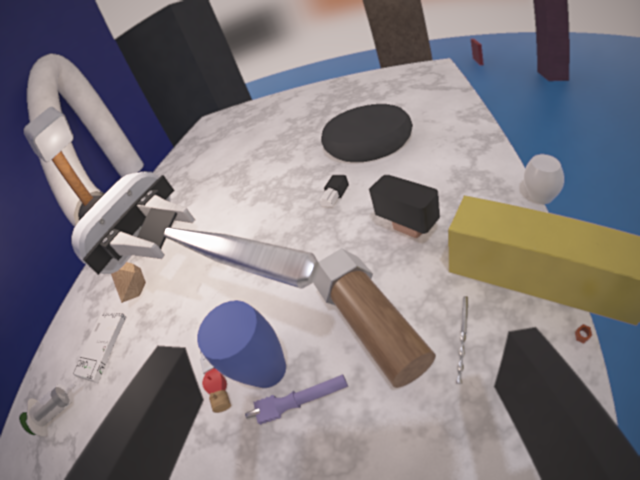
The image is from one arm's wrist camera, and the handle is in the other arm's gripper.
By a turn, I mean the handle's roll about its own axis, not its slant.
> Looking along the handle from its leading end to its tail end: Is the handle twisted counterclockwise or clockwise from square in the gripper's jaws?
Counterclockwise
